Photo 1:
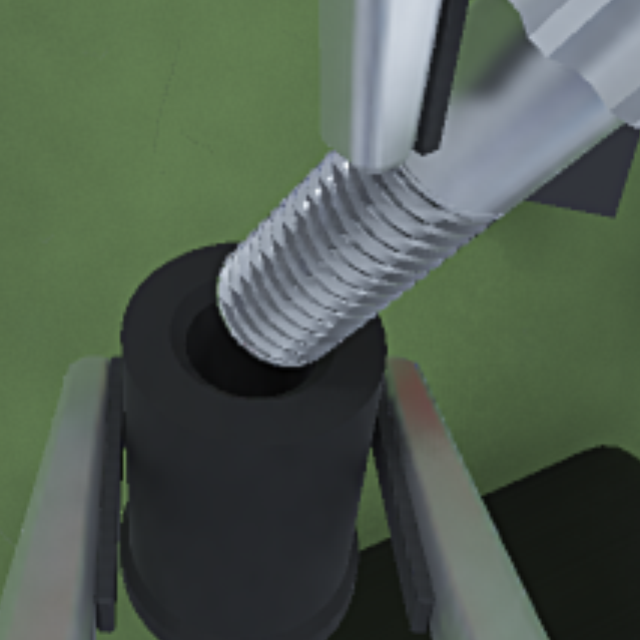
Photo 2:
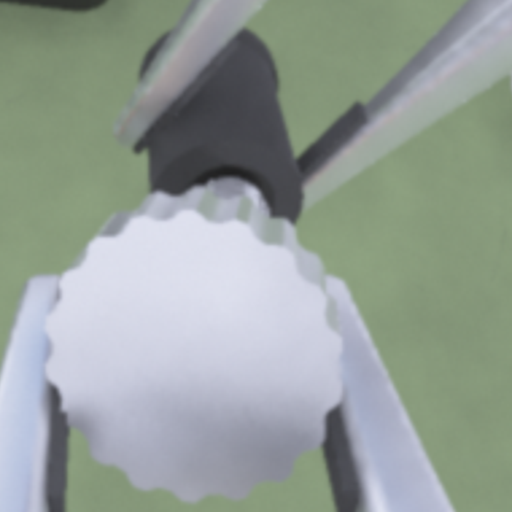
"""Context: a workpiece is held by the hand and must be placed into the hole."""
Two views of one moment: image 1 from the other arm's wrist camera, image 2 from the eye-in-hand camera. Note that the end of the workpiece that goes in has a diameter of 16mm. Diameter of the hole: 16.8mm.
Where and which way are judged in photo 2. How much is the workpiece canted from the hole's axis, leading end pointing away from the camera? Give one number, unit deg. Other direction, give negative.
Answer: +27

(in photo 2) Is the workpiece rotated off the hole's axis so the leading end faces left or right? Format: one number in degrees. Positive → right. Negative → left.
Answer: +6

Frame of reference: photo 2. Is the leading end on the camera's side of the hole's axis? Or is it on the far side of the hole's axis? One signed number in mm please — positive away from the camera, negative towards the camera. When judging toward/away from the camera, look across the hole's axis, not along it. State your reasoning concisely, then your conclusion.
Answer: Photo 2: leading end at (230, 214), hole at (226, 202)
Photo 1: leading end at (273, 306), hole at (253, 332)
Let g be the gap along the axis, d the offset away from photo 2's camera, and s the offset to the right in photo 2
s ≈ 0.3 mm
In photo 2 it looks 2.4 mm out along the axis: 0.65 g + 0.76 d = 2.4
In photo 1 it looks 2.2 mm across the axis (right is positive): -0.77 d - 0.64 s = 2.2
Solving: g = 7.3 mm, d = -3.1 mm
Answer: -3.1
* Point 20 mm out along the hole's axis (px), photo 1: (261, 212)
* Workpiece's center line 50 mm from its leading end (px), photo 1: (559, 49)
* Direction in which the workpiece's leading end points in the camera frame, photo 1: [-0.40, 0.56, 0.73]
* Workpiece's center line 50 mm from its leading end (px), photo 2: (206, 296)
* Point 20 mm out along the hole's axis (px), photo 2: (237, 268)
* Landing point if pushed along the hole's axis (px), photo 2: (226, 191)
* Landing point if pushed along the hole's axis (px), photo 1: (269, 348)
